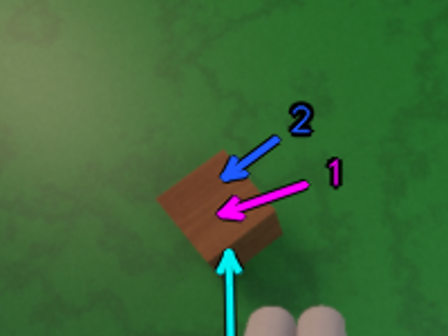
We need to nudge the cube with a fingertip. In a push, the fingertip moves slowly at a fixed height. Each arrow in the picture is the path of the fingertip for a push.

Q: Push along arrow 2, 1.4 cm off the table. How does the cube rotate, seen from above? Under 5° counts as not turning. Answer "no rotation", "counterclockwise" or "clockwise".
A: counterclockwise

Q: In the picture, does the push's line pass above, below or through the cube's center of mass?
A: Above it

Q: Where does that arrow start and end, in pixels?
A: From (276, 139) to (225, 177)
